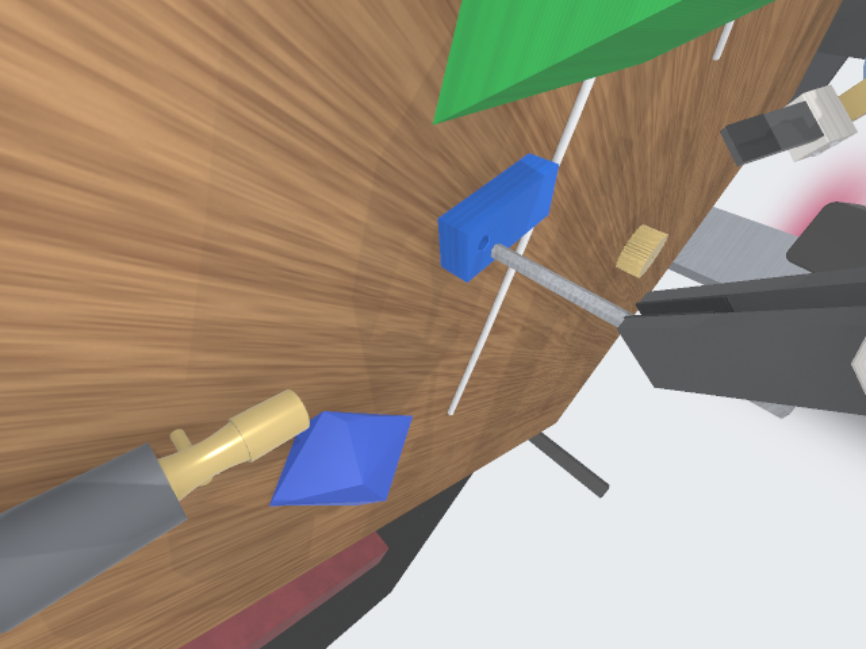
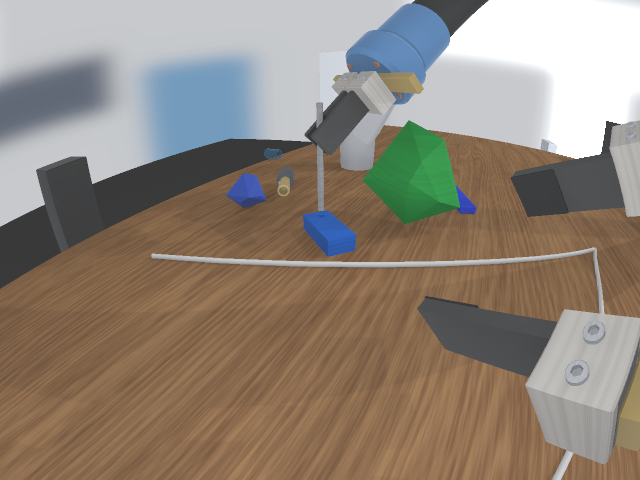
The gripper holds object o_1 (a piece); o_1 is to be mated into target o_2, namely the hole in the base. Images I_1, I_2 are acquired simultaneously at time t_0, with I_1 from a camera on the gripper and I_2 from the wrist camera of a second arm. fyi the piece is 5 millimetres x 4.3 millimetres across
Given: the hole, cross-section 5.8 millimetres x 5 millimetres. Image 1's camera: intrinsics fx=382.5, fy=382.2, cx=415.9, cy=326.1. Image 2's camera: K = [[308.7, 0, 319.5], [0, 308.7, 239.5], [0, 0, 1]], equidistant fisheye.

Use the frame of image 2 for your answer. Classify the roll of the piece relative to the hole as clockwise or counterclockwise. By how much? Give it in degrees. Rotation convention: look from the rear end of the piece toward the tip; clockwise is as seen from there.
Can't tell exactly from this view: probably between 22 degrees clockwise and 12 degrees counterclockwise. I'd look again from closer, or from another side.
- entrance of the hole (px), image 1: (484, 243)
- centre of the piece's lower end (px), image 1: (494, 249)
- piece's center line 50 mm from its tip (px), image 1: (652, 335)
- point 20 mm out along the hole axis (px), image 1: (537, 272)
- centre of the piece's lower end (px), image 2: (321, 210)
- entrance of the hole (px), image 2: (321, 215)
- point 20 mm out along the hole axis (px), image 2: (320, 190)
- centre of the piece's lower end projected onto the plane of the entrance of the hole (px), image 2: (321, 215)
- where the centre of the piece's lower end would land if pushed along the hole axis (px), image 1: (483, 243)
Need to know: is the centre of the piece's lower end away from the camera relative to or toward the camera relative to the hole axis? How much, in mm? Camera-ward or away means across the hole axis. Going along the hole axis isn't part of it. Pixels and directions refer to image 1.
toward, 0.1 mm
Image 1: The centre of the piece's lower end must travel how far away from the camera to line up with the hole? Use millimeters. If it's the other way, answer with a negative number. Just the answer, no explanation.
0.1
